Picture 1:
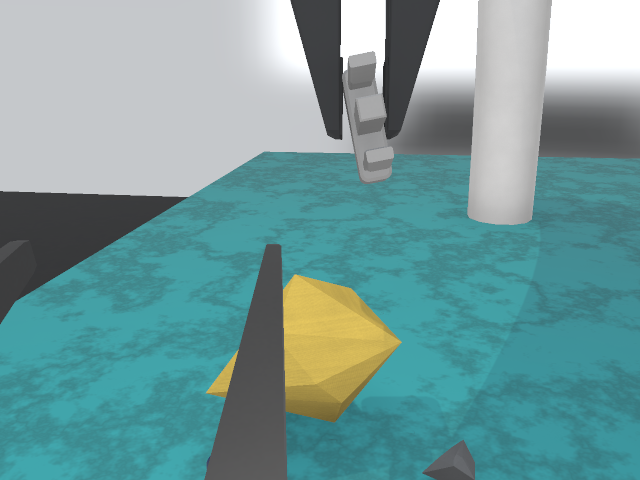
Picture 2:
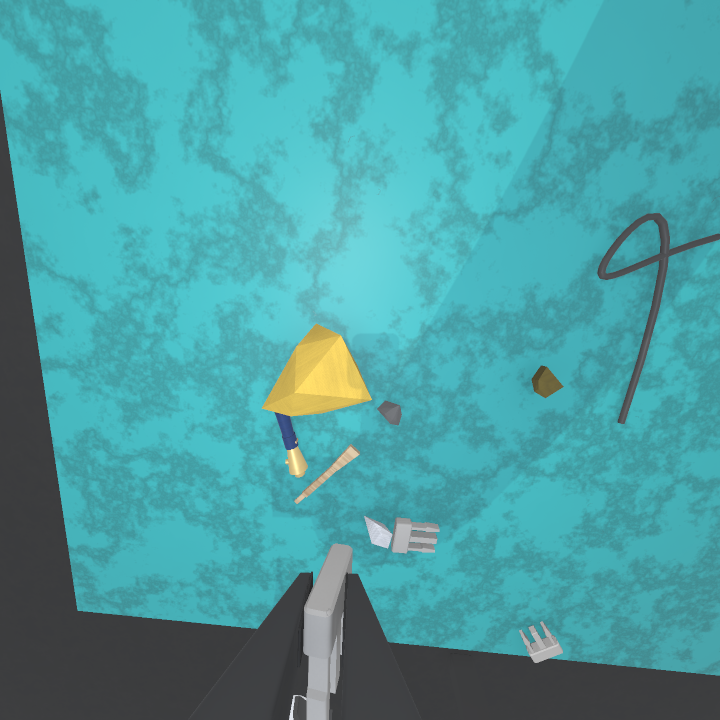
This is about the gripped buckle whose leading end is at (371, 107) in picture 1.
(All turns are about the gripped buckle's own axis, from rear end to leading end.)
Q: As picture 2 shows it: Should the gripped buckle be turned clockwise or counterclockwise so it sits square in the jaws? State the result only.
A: Counterclockwise

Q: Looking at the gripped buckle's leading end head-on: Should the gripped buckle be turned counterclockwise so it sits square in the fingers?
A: No

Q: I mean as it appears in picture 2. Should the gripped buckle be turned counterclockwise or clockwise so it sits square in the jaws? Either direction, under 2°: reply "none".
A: Counterclockwise

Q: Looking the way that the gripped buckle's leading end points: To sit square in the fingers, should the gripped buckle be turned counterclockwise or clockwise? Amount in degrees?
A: Counterclockwise, 11°
